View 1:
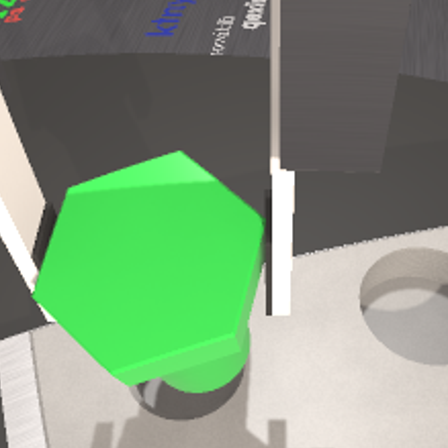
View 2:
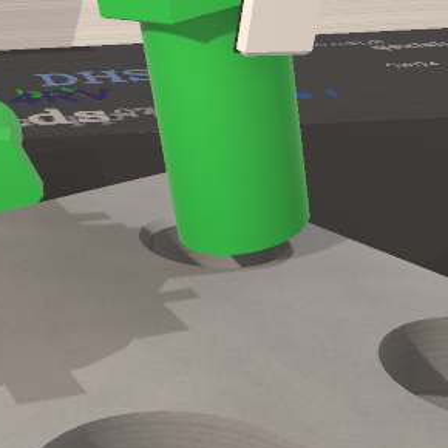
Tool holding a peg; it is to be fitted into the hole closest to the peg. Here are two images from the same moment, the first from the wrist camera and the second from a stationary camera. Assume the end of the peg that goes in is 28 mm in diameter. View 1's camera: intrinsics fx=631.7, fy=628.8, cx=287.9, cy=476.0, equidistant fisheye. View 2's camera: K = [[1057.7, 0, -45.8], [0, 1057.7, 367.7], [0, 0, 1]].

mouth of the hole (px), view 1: (184, 364)
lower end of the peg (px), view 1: (198, 341)
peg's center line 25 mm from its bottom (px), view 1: (182, 316)
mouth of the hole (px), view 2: (213, 238)
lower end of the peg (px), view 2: (242, 223)
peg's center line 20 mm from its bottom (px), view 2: (230, 138)
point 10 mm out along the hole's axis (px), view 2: (217, 195)
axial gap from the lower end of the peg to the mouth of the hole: 5 mm
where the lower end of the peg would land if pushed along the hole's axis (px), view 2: (240, 242)
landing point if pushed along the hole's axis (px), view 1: (200, 349)
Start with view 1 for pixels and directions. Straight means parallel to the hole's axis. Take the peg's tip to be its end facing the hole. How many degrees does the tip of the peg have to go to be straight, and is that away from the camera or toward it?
14°, toward the camera
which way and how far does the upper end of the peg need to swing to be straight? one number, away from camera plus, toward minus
+14°
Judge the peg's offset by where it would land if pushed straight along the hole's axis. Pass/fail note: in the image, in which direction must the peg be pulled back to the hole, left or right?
Left
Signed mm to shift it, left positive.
5 mm
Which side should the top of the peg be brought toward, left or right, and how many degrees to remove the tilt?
Right, 5°
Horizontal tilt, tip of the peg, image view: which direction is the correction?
Left
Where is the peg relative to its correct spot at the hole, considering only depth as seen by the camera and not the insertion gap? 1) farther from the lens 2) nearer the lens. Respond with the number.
1
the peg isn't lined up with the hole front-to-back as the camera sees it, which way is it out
back, away from the camera
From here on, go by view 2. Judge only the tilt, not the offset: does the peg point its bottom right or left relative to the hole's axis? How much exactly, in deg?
13° right
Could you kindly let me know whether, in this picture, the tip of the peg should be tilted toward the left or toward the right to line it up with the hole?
The tip should be tilted toward the left.
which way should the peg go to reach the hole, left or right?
left
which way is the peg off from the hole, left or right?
right
